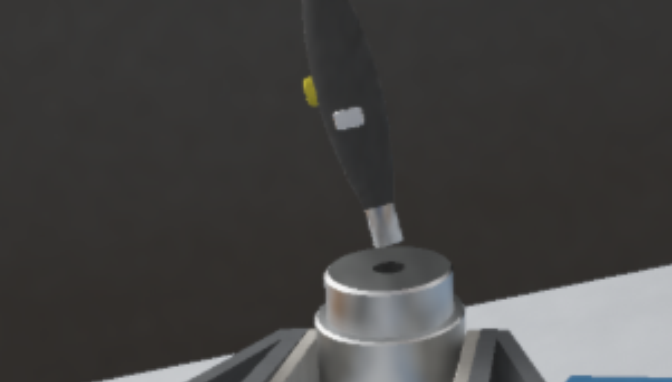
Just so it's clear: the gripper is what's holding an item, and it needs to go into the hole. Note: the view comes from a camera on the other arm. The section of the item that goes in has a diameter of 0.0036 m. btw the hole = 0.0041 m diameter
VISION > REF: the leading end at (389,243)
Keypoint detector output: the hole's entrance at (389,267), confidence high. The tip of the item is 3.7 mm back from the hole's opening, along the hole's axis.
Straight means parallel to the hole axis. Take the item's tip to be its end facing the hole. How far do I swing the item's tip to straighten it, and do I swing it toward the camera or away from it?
14°, away from the camera

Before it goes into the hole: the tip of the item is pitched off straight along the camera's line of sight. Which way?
Toward the lens

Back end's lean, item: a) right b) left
b

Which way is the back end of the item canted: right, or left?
It's canted left.

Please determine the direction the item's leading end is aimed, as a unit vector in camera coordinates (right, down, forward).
[0.25, 0.97, 0.06]

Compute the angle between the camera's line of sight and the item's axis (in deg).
84

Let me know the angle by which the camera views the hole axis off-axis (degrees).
69

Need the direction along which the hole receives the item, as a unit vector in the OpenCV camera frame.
[0.00, 0.97, 0.25]

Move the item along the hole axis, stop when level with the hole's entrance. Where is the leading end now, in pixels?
(390,270)

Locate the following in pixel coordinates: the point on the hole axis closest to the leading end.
(388,240)

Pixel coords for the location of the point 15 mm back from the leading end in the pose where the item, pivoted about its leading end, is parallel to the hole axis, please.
(383,128)
